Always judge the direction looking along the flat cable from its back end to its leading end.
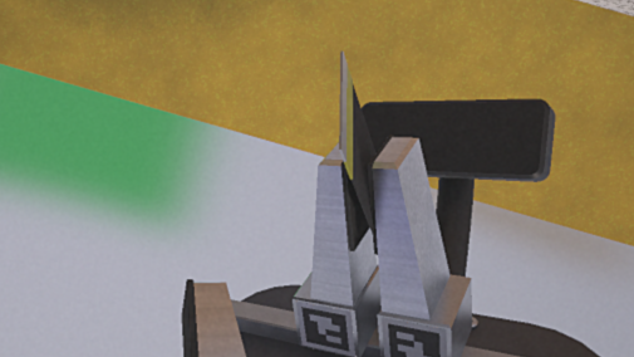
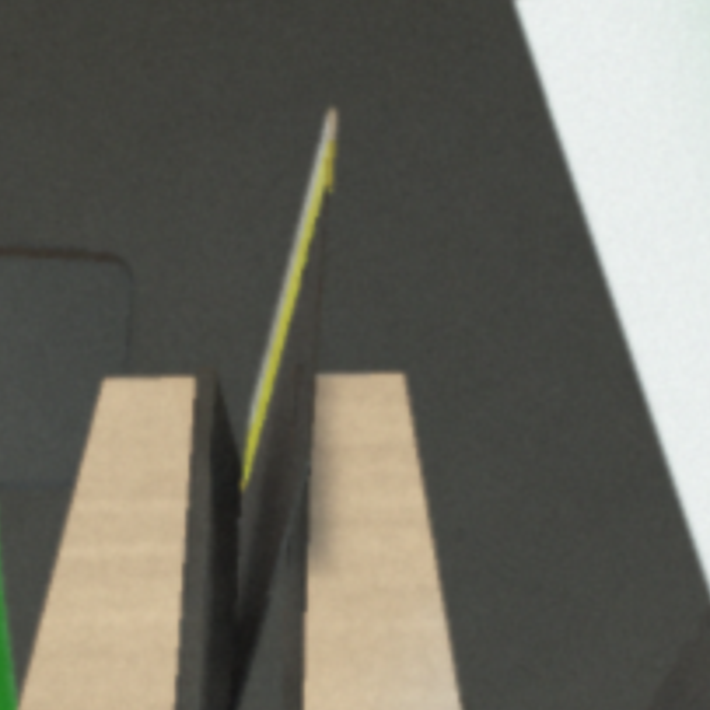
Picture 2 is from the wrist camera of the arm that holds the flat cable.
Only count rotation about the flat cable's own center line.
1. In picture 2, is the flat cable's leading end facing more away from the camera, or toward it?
Away
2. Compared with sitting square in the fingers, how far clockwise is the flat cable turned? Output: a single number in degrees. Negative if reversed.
+15
